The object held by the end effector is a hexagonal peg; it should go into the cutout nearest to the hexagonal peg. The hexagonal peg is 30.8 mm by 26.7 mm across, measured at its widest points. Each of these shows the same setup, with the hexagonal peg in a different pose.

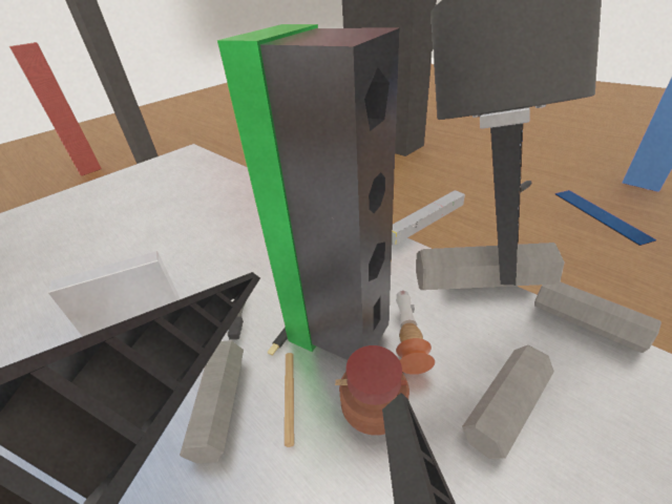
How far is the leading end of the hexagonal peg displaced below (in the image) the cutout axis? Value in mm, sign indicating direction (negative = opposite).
-2.5

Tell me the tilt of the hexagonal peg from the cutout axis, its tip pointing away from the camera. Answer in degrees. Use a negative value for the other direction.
-23.5

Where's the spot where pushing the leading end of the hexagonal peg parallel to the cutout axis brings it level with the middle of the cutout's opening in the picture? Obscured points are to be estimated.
(378, 258)

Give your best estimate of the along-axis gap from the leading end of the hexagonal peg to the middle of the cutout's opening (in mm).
30.3 mm

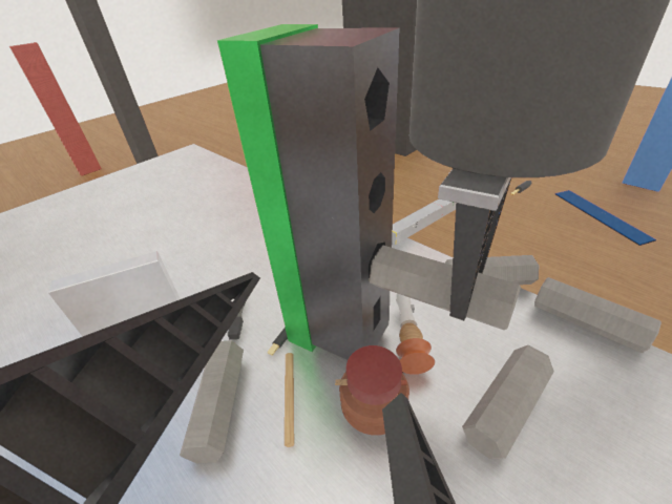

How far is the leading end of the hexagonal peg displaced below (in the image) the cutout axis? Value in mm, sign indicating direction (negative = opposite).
2.7

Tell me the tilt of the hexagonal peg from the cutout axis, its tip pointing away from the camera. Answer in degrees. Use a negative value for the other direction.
0.6

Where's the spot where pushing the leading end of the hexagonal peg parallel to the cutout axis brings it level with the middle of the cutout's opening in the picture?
(373, 264)

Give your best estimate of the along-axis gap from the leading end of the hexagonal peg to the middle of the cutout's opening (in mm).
3.2 mm

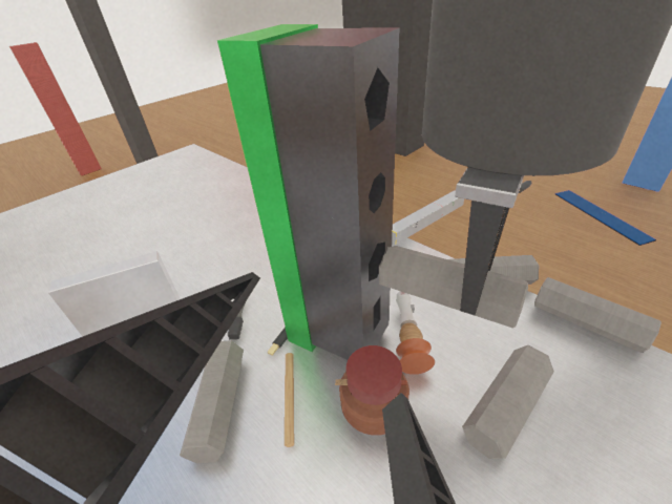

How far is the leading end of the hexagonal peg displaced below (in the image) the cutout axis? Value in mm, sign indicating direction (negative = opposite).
0.0

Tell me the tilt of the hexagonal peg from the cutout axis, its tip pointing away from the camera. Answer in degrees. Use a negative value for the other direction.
0.0

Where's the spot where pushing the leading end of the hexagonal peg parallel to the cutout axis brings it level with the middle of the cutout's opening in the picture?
(377, 261)

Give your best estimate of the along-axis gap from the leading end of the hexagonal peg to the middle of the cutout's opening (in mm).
7.1 mm

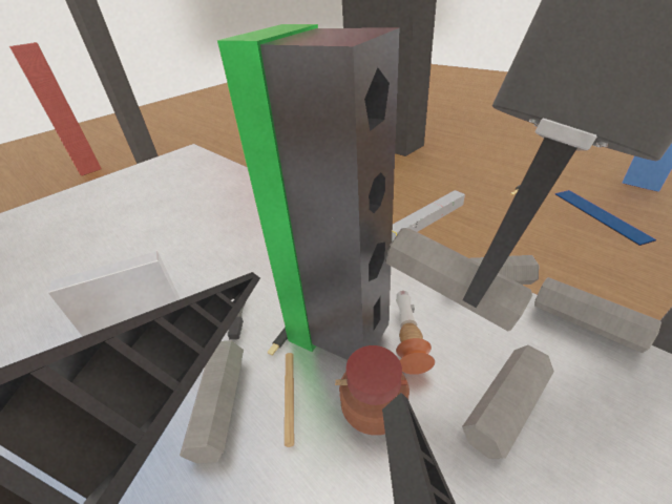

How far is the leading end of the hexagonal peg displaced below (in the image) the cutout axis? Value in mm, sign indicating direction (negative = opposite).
-14.9

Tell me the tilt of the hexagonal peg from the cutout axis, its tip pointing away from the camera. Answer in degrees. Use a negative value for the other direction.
-2.2

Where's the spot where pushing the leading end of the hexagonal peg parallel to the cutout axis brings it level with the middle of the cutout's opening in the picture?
(382, 241)

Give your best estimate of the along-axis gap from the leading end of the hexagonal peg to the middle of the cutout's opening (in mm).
10.0 mm

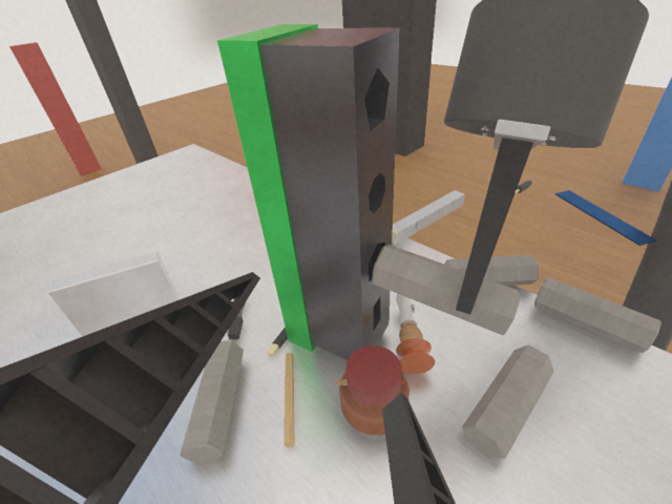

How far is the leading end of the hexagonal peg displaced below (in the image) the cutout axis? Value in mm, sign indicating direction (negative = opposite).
0.7

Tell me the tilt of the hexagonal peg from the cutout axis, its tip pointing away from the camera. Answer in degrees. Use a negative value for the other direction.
-7.1

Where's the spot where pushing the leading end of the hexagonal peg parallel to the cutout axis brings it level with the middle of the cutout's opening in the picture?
(373, 261)

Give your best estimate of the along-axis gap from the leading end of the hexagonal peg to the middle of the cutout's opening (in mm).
4.3 mm

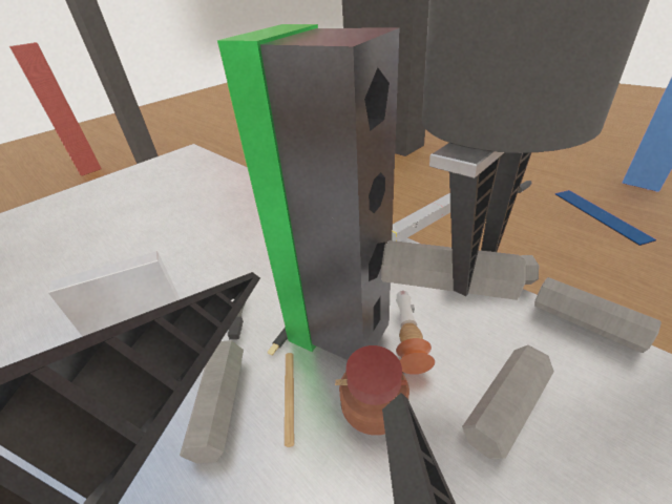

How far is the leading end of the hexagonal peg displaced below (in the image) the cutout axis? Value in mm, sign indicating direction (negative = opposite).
-2.1

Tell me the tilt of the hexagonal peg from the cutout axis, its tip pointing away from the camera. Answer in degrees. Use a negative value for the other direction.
-12.5

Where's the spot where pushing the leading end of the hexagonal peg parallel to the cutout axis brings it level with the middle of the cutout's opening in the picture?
(377, 258)

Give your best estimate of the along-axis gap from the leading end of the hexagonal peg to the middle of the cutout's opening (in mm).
5.3 mm

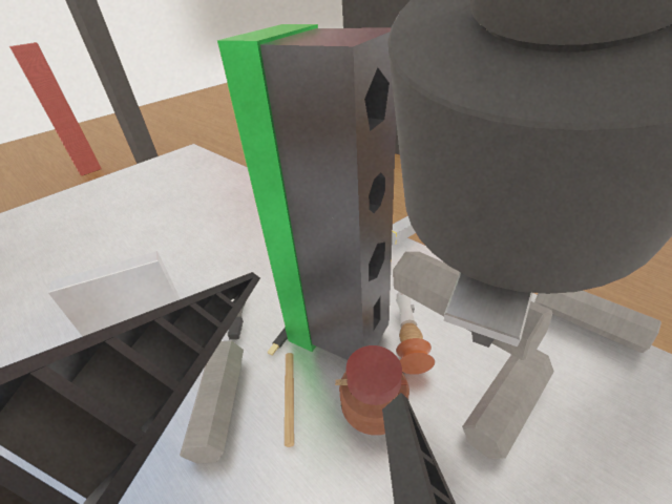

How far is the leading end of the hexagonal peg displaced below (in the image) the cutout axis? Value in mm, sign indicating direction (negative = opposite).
-0.4

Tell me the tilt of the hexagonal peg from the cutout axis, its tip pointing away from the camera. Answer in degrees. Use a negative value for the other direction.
16.2

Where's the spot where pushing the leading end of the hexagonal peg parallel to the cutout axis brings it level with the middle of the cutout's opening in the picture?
(375, 260)

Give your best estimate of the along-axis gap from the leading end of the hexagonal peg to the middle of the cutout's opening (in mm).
21.7 mm

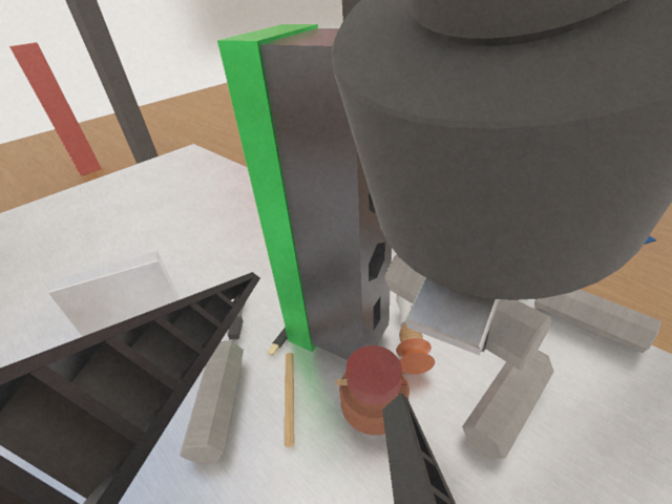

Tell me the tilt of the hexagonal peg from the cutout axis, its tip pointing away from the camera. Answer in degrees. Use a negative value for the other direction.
13.8

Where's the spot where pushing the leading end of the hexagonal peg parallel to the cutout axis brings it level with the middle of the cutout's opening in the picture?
(369, 259)

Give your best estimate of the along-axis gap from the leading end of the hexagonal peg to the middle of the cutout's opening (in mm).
20.7 mm
